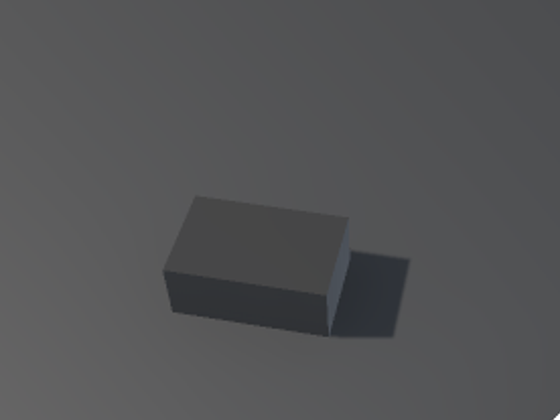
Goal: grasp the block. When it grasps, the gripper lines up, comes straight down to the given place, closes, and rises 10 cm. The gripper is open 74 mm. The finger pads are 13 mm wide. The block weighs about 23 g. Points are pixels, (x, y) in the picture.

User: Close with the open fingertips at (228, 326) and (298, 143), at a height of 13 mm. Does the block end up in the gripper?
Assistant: Yes
